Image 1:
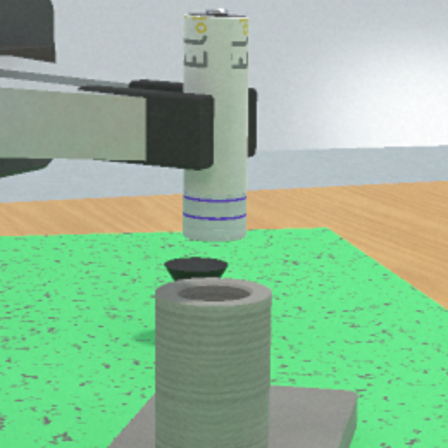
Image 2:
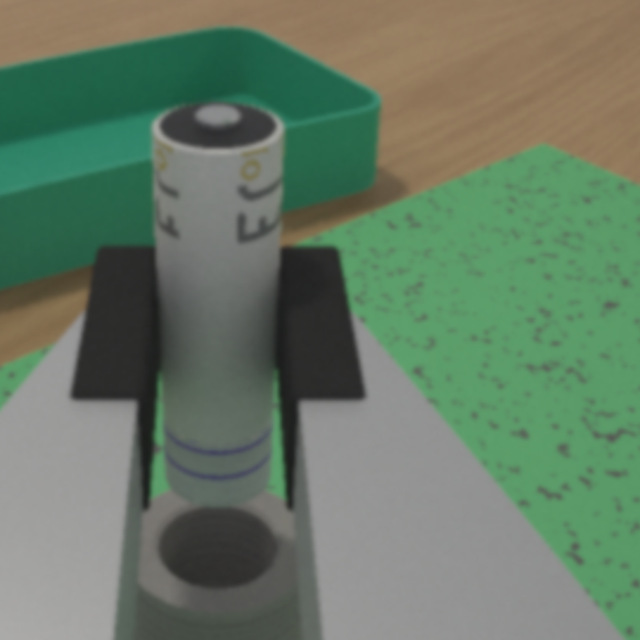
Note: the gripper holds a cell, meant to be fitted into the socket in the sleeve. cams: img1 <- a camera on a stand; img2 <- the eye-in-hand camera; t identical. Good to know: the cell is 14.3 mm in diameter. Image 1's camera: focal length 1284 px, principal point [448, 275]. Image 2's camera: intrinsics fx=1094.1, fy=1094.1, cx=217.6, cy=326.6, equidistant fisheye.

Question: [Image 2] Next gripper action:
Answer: It's lined up and straight, so guide it straight in.
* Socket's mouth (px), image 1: [213, 291]
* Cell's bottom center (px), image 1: [214, 236]
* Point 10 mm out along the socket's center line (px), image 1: [214, 249]
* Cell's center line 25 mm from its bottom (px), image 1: [215, 127]
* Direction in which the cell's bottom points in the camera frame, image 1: [-0.05, 0.97, 0.23]
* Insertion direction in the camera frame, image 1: [-0.05, 0.97, 0.23]
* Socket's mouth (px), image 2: [217, 542]
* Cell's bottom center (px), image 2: [218, 473]
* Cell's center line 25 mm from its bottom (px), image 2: [218, 316]
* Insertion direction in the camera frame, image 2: [0.00, 0.84, 0.55]
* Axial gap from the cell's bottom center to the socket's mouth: 13.0 mm
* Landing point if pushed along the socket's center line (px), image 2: [217, 542]
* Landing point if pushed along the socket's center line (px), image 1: [213, 291]
